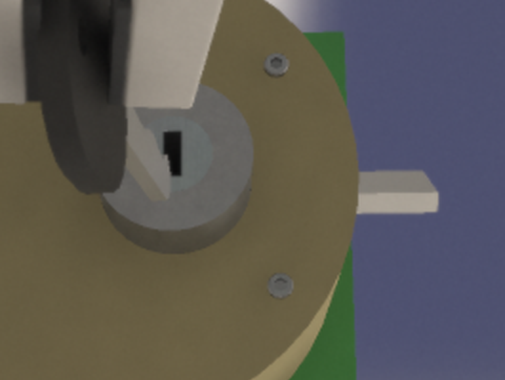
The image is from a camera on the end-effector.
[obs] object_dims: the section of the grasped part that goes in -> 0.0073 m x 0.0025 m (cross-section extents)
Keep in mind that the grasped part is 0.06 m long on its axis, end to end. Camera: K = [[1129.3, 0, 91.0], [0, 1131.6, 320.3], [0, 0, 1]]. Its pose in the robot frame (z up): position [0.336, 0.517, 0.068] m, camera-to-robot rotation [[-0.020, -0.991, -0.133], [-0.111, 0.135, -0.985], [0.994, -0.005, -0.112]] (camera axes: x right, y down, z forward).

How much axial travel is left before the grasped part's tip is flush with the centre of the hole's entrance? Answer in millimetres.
10.3 mm
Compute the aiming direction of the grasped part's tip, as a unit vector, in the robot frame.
[-0.30, -0.94, 0.14]
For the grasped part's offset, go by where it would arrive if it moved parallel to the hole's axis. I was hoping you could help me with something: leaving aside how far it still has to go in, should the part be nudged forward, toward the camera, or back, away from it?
back
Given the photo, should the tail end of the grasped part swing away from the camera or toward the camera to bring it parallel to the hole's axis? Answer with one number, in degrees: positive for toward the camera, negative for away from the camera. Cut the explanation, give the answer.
-4
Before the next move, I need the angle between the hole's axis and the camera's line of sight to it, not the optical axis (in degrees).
23
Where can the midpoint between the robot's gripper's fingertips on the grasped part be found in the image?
[75, 65]
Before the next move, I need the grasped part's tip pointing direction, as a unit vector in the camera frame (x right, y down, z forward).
[0.25, 0.17, 0.95]
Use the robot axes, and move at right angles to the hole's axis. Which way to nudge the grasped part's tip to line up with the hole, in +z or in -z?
+z
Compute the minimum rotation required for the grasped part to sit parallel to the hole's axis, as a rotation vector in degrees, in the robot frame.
[8, -3, -5]
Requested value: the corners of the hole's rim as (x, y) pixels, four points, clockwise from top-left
[162, 131], [181, 131], [181, 176], [162, 176]
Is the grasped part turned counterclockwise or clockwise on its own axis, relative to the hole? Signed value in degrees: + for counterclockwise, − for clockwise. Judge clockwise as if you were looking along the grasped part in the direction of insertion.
1
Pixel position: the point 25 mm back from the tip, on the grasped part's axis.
[127, 129]
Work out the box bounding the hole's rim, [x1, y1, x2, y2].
[162, 131, 181, 176]
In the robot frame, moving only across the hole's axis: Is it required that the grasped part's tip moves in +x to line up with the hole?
Yes
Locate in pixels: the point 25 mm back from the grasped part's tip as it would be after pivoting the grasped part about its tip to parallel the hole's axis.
[153, 113]
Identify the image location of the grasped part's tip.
[163, 183]
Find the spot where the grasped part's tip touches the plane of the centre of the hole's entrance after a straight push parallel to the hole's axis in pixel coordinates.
[166, 206]
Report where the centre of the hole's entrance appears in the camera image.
[172, 153]
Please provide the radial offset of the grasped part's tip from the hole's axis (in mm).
9.2
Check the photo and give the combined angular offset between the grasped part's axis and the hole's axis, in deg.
9
